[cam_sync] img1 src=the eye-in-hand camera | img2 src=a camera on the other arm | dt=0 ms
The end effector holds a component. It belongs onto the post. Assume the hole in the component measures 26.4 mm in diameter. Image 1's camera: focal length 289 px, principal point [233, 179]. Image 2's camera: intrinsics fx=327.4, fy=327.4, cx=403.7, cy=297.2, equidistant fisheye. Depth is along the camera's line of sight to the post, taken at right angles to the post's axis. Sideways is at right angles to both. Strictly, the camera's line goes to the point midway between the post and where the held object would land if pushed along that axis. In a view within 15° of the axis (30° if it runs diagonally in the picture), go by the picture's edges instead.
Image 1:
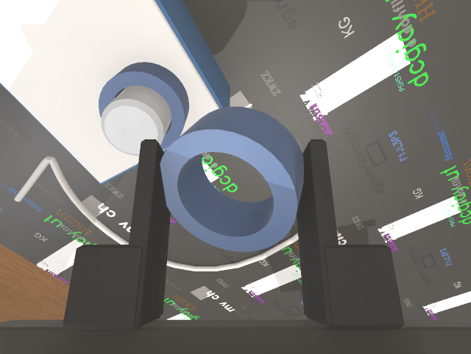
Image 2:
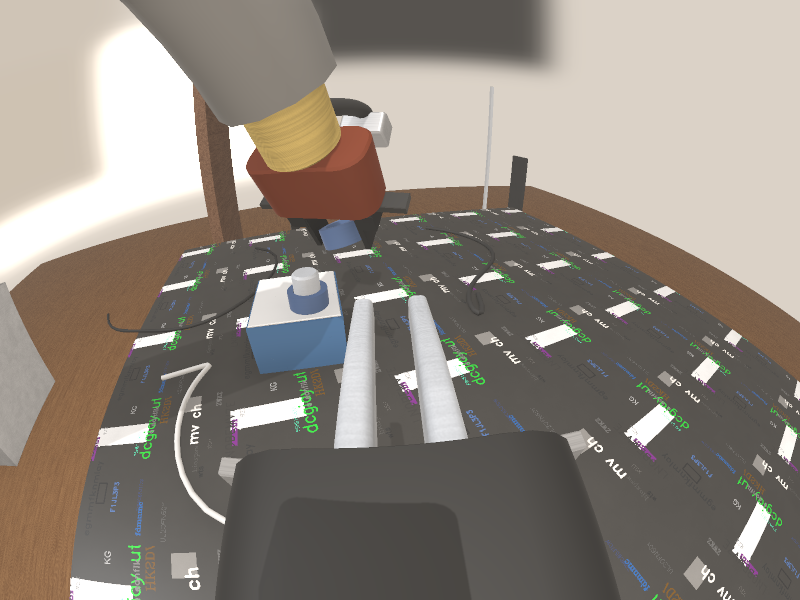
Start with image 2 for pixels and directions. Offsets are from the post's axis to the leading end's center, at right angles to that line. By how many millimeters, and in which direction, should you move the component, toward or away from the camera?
18.4 mm away from the camera
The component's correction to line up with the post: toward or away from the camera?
Away
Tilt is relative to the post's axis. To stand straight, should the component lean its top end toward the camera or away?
toward
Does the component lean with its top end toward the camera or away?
away
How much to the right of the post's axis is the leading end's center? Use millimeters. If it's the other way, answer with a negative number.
39.3
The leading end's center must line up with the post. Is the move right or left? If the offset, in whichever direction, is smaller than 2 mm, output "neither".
Left
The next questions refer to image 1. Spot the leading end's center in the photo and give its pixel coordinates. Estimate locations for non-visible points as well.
[241, 167]
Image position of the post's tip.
[131, 131]
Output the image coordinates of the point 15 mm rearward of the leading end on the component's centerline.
[225, 194]
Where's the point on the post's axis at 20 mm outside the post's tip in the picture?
[114, 156]
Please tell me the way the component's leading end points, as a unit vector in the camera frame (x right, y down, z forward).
[0.31, -0.52, 0.80]
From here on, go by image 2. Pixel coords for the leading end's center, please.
[347, 241]
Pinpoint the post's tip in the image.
[304, 272]
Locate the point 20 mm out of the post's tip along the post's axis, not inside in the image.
[301, 251]
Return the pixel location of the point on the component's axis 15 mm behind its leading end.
[341, 223]
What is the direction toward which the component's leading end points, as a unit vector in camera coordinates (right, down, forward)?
[0.29, 0.87, 0.39]
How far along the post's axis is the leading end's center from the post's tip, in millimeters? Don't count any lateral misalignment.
31.3 mm
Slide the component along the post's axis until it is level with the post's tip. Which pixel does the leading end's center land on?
[350, 275]
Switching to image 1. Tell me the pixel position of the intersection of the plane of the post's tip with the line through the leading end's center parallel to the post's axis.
[239, 124]
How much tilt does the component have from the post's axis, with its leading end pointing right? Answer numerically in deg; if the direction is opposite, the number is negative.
17.4
